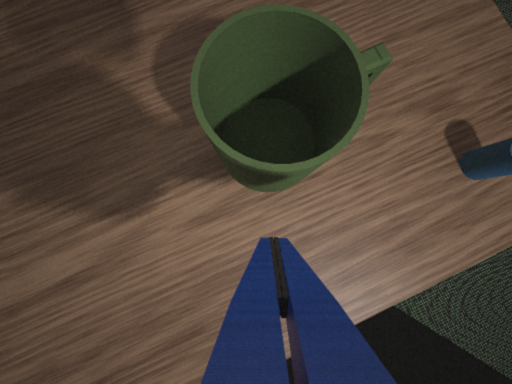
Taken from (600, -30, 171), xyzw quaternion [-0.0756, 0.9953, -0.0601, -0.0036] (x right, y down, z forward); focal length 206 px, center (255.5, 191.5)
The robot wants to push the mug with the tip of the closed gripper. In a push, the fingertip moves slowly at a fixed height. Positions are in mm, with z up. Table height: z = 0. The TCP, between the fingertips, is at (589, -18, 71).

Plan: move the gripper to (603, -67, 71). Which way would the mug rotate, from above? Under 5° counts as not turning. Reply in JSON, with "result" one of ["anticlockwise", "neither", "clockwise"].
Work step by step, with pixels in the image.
The push goes from (273, 245) to (257, 143).
In the image, it goes mostly up.
The center of mass is at (278, 123). Projected to the push's height, it's at (287, 90).
The push's line passes left of the center of mass.
Pushing up, left of the center of mass, turns it clockwise.
Answer: {"result": "clockwise"}

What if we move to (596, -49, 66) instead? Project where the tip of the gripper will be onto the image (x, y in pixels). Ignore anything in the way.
(265, 180)

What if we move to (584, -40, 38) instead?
(280, 204)

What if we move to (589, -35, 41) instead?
(272, 210)

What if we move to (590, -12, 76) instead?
(270, 259)

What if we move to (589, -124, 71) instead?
(300, 46)

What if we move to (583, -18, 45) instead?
(277, 240)

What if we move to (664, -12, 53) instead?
(135, 231)

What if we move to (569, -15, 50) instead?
(302, 250)
